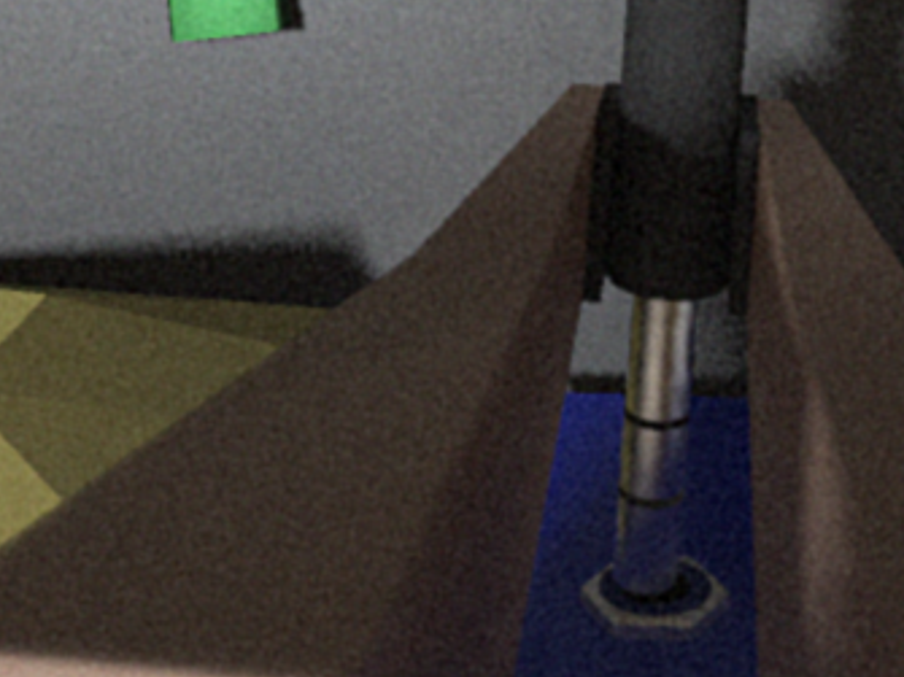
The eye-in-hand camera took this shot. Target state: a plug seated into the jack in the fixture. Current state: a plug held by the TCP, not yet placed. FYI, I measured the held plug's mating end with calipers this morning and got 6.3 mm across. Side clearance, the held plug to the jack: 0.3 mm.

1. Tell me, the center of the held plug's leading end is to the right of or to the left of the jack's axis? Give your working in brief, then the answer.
Tip at (643,583), jack at (655,586)
Gap along the axis ≈ 0.3 mm
Pushed straight in, it lands at (643,587)
Its miss has a component of 11.6 px left
Scale that way ≈ 10.29 px/mm
Offset = 11.6 / 10.29 = 1.1 mm
=> Left
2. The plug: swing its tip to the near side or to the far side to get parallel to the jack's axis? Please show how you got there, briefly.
If it were straight, the plug would be seen about 63° from end-on
It's seen about 60° from end-on
Its tail end leans 63 - 60 = 3° to the near side, so its tip points to the far side
=> Near side
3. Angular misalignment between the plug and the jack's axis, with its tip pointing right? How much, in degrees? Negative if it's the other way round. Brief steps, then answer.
Tip at (643,583)
50 mm back along its center line: (682,72)
If it were straight, that would be at (654,64)
The difference has a component of 27.9 px right
At about 10.24 px/mm, that's 27.9 / 10.24 = 2.7 mm
Its tail end leans asin(2.7 / 50) = 3° that way, so its tip points left
=> -3
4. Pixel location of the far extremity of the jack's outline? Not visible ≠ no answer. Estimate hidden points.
(655,568)
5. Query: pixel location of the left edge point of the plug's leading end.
(620,582)
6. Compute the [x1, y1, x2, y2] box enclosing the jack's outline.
[619, 568, 690, 605]
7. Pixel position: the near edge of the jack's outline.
(654,605)
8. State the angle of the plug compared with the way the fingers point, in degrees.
90°
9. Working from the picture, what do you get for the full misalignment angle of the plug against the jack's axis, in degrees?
4°
